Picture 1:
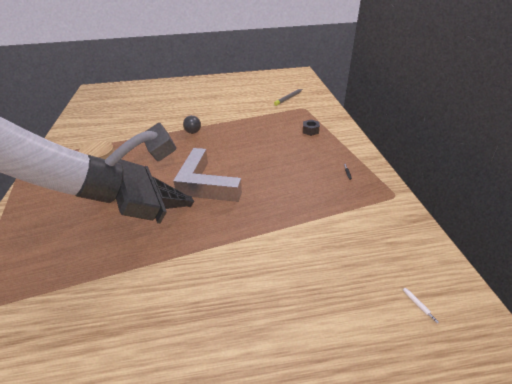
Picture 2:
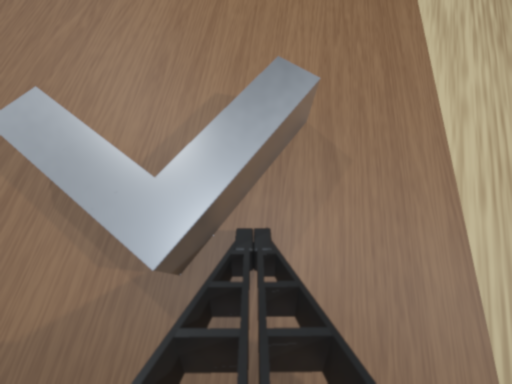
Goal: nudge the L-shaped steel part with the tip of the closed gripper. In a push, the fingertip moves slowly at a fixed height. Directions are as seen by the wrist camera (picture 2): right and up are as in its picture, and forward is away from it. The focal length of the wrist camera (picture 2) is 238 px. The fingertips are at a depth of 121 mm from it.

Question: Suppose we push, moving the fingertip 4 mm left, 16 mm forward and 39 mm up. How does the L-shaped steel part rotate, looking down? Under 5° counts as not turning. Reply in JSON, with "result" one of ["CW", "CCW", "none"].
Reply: {"result": "CCW"}

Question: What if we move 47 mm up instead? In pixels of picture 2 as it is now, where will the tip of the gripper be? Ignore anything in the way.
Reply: (253, 146)

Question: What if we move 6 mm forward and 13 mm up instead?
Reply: (253, 211)
